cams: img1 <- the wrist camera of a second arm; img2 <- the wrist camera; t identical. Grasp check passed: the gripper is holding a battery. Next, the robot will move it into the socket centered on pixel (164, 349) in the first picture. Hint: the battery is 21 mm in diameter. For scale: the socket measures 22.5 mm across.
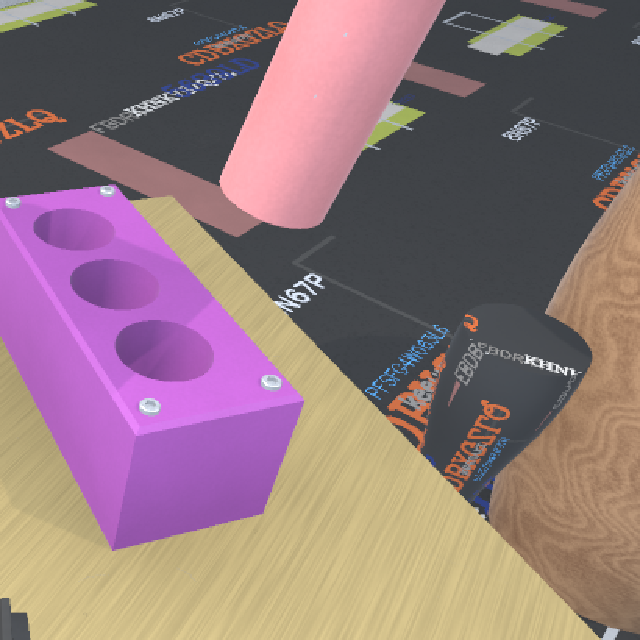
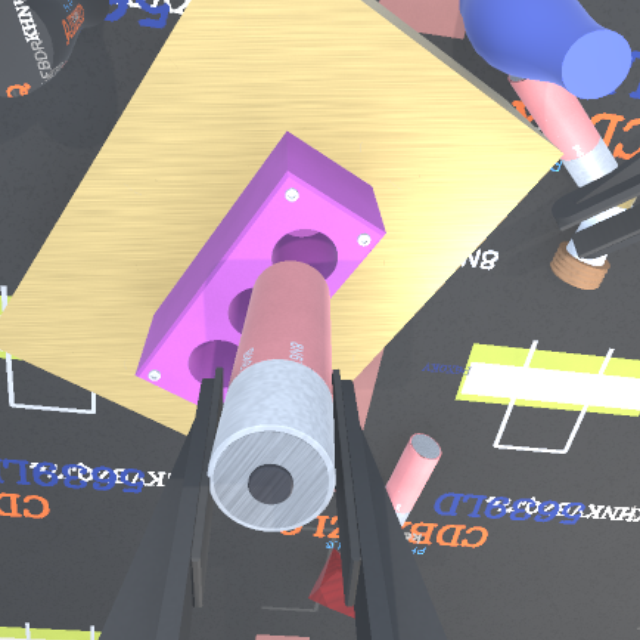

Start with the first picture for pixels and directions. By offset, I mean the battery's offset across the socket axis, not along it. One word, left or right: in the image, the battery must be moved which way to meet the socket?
left
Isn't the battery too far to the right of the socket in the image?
Yes
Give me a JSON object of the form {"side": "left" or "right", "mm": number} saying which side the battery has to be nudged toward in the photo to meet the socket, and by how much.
{"side": "left", "mm": 13.8}
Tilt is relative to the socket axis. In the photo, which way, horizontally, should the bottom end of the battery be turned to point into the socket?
Right
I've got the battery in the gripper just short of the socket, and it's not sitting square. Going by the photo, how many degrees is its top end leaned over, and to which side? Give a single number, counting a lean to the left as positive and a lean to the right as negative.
-10°
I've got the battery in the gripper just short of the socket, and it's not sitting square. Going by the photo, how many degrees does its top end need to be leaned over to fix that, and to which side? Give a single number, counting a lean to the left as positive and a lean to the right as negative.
10°
